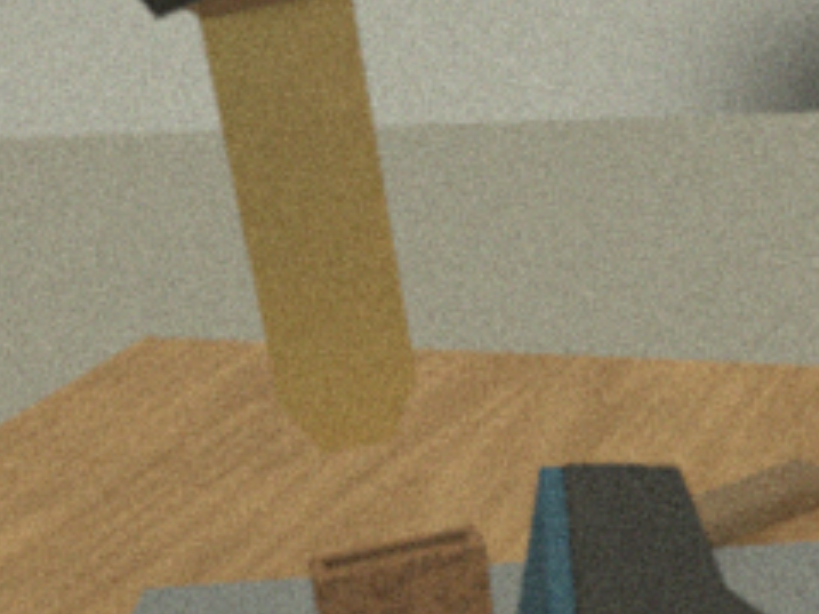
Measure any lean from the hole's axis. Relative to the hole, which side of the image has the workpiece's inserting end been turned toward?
Right
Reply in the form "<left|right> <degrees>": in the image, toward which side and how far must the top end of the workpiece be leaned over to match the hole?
right 2
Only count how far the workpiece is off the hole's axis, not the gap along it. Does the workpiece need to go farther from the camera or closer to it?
Closer to the camera, by 11.4 mm.
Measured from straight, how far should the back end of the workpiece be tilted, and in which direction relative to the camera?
3°, toward the camera
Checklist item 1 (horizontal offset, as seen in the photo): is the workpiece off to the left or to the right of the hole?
Left
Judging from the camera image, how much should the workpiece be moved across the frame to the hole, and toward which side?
2.9 mm toward the right
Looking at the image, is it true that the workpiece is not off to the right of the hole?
Yes
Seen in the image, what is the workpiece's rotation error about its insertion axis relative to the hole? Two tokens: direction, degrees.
clockwise 7
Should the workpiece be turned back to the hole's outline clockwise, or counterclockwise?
counterclockwise
